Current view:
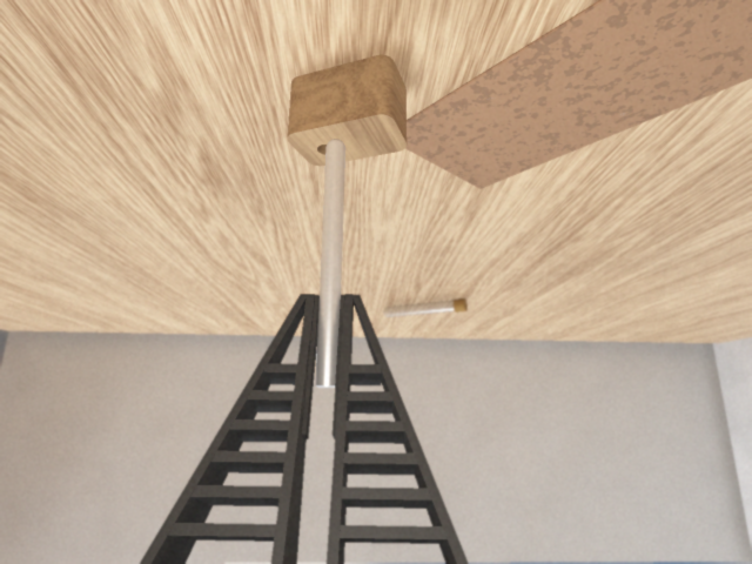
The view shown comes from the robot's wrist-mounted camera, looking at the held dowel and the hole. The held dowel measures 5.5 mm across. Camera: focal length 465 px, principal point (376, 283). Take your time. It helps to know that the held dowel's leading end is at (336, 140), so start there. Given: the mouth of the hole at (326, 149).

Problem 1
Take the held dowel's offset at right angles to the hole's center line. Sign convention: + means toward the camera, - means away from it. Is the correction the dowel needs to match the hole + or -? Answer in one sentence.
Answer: The correction is -.
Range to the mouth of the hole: 15.3 cm
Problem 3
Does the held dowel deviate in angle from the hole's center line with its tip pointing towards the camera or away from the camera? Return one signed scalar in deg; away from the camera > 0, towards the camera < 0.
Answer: 0.0
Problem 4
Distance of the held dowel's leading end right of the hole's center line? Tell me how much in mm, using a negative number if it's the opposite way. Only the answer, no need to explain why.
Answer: 2.6
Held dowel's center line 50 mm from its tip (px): (329, 317)
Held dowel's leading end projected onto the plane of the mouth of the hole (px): (337, 119)
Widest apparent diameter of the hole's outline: 20 px
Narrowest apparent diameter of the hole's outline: 11 px
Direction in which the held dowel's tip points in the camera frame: [0.01, -0.96, 0.27]
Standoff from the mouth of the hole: 6.8 mm
